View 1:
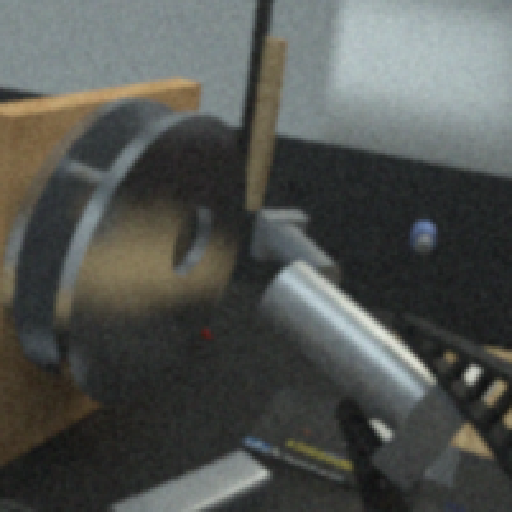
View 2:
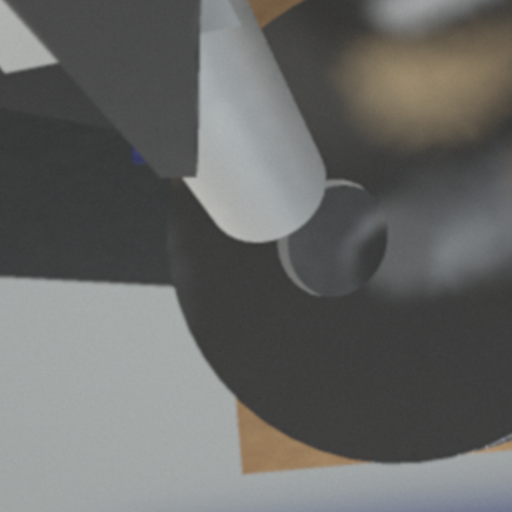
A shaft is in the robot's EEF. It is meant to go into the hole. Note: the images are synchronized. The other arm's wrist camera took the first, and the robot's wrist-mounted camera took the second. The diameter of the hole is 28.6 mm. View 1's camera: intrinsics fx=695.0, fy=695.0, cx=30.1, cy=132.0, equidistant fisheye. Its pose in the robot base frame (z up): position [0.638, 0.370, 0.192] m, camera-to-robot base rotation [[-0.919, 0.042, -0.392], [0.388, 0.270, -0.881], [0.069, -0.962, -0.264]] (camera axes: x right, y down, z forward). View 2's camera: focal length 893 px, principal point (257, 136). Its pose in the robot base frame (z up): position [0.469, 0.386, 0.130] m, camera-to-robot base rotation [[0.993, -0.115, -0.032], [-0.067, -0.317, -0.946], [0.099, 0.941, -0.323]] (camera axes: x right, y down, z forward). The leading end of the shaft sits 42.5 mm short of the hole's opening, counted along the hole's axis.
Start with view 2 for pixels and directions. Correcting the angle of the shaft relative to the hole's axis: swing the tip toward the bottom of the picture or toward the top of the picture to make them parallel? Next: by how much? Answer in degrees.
18° up
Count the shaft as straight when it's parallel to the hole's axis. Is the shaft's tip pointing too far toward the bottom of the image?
Yes
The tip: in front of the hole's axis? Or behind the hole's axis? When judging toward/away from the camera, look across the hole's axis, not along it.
In front
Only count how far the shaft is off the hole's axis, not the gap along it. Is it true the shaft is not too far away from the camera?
Yes
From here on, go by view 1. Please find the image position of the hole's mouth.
(192, 241)
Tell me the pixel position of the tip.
(282, 288)
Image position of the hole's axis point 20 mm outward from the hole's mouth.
(235, 257)
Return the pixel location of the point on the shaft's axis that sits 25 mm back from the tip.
(331, 331)
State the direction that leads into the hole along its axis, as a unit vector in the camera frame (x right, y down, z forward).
[-0.71, -0.23, 0.67]
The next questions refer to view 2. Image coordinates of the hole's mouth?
(331, 237)
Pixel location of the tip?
(265, 185)
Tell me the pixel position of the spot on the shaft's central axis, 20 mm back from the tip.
(234, 133)
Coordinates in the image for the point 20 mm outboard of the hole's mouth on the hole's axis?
(298, 223)
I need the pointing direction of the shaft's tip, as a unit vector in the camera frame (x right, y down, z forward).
[0.29, 0.52, 0.80]
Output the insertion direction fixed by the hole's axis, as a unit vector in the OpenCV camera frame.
[0.44, 0.25, 0.86]
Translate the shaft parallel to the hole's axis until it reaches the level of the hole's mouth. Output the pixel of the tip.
(341, 221)
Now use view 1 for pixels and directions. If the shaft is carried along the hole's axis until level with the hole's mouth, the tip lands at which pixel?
(186, 251)
